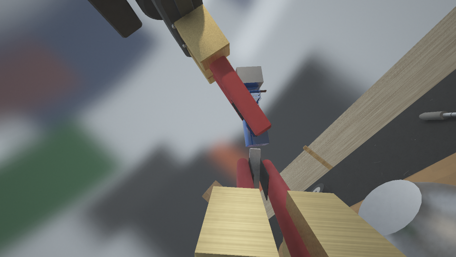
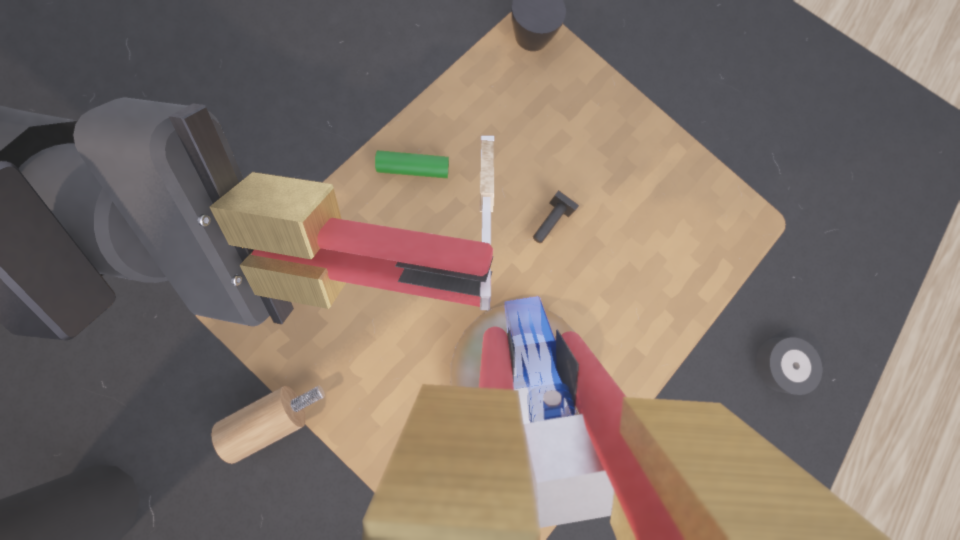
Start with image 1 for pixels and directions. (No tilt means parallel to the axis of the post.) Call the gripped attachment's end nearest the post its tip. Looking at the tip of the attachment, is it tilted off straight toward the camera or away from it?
Toward

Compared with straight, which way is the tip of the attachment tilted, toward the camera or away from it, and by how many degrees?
Toward the camera, 5°

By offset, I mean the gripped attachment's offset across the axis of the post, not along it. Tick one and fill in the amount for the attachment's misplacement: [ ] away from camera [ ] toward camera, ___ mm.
Away from camera, 15.4 mm

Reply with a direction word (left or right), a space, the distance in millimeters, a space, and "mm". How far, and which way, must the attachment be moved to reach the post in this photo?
left 1.8 mm

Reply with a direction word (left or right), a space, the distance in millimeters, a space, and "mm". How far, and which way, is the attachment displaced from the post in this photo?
right 1.8 mm

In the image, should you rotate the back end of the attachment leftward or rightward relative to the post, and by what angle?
Rightward, 11°

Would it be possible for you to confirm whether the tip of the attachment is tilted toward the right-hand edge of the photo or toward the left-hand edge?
It is tilted toward the right-hand edge.
